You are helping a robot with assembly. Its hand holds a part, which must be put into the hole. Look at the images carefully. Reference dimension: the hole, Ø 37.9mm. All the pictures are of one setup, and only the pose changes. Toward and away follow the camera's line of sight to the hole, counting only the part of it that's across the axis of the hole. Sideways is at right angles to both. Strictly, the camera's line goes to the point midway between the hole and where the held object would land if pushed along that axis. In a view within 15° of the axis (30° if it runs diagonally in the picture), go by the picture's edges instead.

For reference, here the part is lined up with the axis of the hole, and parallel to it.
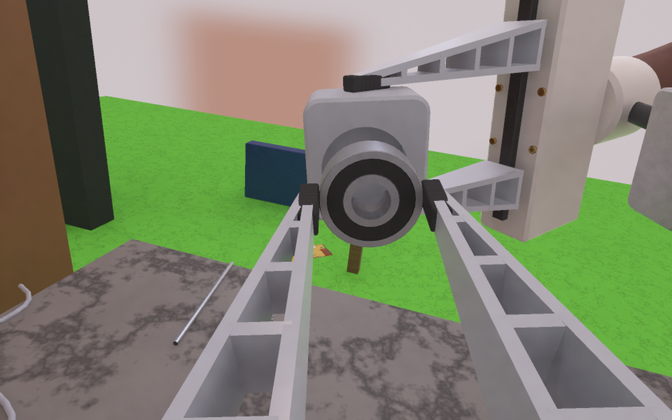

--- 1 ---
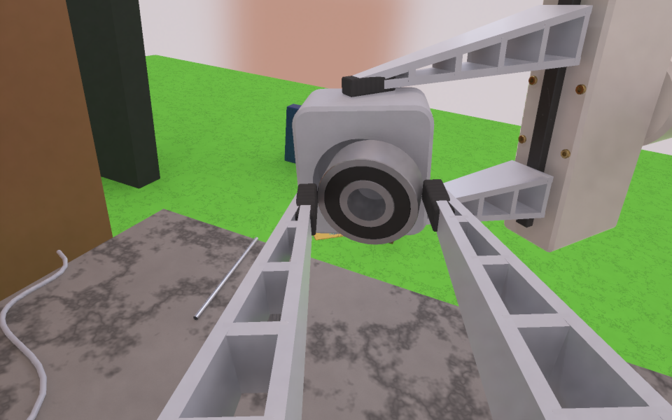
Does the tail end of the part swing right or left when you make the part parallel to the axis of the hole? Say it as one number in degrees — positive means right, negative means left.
8.7
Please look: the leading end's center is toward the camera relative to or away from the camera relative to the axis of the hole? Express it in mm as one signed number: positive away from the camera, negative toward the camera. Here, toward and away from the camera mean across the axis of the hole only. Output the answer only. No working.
-3.0
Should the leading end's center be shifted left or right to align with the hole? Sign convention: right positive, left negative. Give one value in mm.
-5.6
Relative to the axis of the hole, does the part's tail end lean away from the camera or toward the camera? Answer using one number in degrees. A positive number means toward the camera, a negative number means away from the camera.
-8.2
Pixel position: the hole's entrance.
[359, 184]
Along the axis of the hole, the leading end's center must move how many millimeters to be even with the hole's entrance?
4.9 mm

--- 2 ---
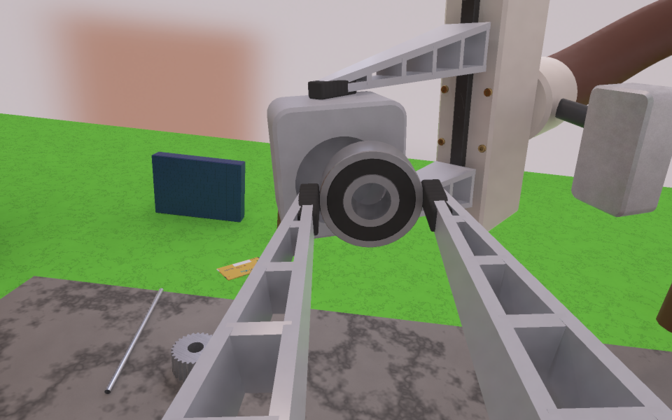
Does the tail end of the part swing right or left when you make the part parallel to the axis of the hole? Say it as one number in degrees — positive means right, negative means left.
12.7
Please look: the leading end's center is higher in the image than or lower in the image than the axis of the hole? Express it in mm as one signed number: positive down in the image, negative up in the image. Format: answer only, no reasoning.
-0.6
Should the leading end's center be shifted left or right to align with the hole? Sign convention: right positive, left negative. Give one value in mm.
-8.2
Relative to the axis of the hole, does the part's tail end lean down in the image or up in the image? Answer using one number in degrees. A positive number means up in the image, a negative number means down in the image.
-0.5
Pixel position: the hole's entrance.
[341, 182]
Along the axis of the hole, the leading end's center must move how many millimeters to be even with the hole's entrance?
9.7 mm

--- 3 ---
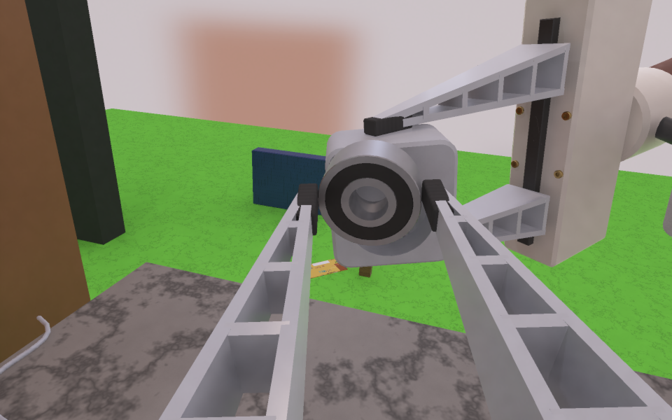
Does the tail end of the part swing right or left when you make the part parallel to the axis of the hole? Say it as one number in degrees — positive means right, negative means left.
12.1
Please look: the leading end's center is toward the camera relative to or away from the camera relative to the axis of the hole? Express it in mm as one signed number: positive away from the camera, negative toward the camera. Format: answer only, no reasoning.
-18.9
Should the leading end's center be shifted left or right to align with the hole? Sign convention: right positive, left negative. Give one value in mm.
3.8
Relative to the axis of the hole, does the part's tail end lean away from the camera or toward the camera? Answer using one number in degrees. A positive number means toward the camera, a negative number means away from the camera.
-4.4
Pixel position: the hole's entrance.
[390, 216]
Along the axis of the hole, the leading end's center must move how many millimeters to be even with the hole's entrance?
8.3 mm

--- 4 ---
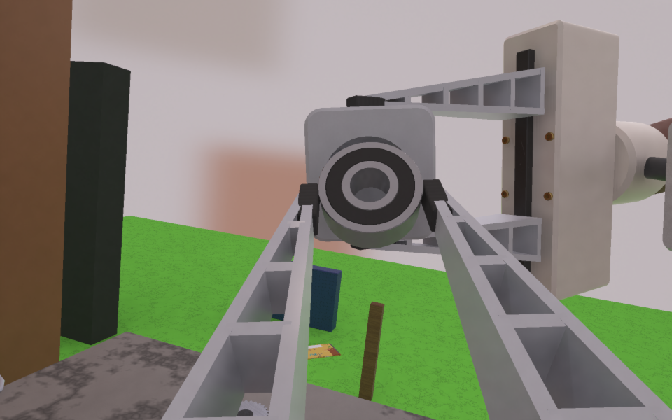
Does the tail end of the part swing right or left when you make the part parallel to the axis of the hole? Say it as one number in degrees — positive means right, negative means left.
3.4
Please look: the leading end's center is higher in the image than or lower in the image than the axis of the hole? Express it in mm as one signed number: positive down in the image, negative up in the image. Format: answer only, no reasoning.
7.4
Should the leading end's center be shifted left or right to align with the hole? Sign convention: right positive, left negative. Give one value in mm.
-0.4
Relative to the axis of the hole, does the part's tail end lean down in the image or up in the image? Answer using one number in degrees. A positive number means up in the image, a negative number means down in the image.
32.9
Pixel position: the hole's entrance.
[368, 182]
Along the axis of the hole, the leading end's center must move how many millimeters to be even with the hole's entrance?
Can't tell exactly from nearly end-on: roughly 0 to 14 mm. A side view would help.

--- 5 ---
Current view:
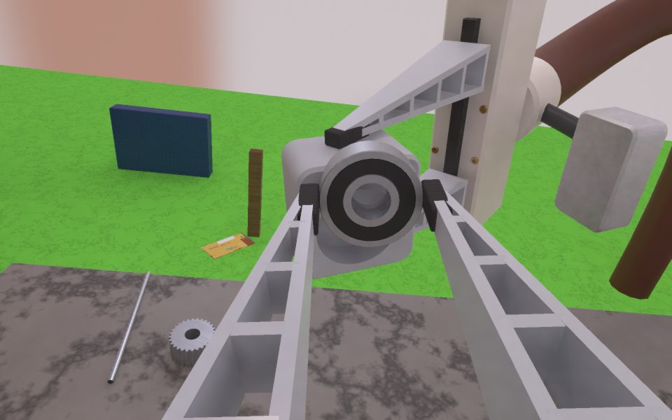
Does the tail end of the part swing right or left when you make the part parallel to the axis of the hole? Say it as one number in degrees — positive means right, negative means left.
10.4
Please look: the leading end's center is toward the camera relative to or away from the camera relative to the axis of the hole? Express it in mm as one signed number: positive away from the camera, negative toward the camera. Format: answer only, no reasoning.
-19.4
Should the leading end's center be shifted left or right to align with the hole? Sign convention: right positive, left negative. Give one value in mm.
-12.8
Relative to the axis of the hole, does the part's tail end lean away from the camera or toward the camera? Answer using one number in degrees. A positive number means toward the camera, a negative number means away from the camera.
15.4
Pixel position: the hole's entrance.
[358, 228]
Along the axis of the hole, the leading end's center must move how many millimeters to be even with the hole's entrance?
7.3 mm
